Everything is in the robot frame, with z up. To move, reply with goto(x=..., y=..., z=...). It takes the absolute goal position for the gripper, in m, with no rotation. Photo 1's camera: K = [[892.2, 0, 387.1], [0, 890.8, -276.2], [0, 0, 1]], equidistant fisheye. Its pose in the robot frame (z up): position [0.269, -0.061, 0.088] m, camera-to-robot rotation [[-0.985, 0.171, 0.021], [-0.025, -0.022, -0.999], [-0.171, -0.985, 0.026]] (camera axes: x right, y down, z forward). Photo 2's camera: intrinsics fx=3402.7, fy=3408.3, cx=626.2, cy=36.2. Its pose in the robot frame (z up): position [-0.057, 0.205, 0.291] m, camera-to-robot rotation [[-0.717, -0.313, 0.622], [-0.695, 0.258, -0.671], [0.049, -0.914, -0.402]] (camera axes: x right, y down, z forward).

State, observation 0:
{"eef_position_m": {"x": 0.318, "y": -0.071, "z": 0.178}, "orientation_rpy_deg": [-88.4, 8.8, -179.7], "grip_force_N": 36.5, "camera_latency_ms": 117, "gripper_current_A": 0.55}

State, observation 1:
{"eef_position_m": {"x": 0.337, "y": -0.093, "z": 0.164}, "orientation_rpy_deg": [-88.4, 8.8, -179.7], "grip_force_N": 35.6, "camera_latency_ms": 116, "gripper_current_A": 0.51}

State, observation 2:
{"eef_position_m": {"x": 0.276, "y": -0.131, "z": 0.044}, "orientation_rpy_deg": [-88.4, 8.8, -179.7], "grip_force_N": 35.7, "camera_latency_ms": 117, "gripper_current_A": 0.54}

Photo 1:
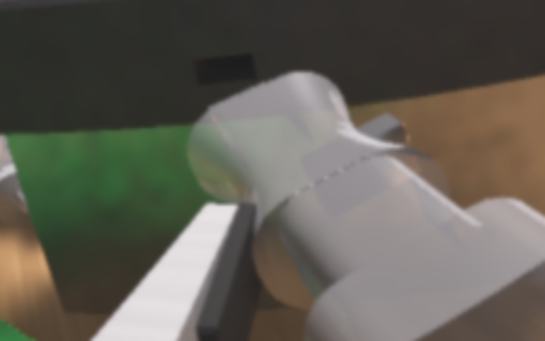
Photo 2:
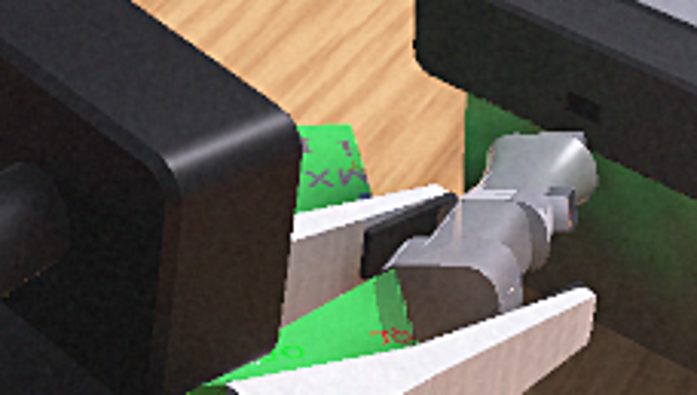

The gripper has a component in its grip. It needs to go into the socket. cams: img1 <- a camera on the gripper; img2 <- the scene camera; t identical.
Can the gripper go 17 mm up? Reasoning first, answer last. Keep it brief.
Now at {"x": 0.276, "y": -0.131, "z": 0.044}
Move by {"x": 0.000, "y": 0.000, "z": 0.017}
x: 0.276 + 0.000 = 0.276
y: -0.131 + 0.000 = -0.131
z: 0.044 + 0.017 = 0.061
So: goto(x=0.276, y=-0.131, z=0.061)
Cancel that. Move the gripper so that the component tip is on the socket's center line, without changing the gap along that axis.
goto(x=0.279, y=-0.131, z=0.046)
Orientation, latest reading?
[-88.4, 8.8, -179.7]
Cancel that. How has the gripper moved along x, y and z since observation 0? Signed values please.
{"x": -0.042, "y": -0.060, "z": -0.134}
